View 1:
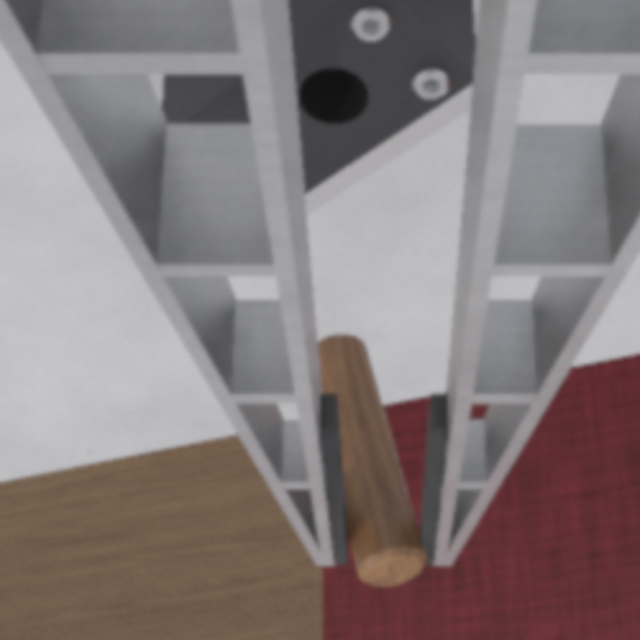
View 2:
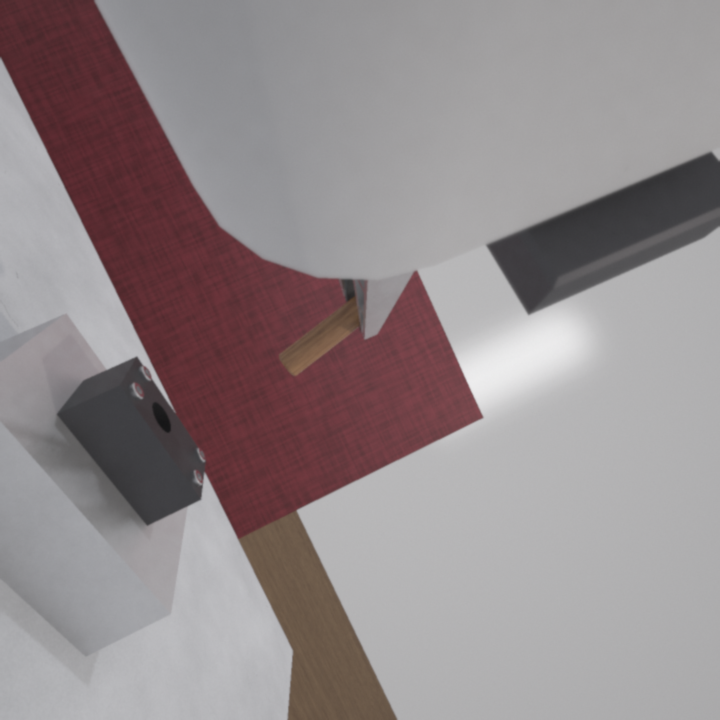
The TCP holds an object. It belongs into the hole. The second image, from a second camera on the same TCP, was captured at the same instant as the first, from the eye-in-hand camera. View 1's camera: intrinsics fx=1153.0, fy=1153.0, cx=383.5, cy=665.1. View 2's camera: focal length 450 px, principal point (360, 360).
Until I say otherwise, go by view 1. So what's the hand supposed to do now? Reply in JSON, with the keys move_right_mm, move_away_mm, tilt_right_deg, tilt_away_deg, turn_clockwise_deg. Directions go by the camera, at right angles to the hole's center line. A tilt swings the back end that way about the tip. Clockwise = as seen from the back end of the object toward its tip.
{"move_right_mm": 0.0, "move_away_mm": -6.0, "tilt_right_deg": -11, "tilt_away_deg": 6, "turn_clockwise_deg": 0}
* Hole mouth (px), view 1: (333, 96)
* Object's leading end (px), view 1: (335, 352)
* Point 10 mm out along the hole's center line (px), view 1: (334, 144)
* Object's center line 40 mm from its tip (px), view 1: (392, 567)
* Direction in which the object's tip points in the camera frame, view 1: [-0.22, -0.88, 0.42]
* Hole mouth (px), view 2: (161, 417)
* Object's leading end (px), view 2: (286, 366)
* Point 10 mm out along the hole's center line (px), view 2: (188, 404)
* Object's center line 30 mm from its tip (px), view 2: (350, 316)
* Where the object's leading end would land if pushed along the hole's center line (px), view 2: (169, 420)
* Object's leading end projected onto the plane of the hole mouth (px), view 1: (334, 125)
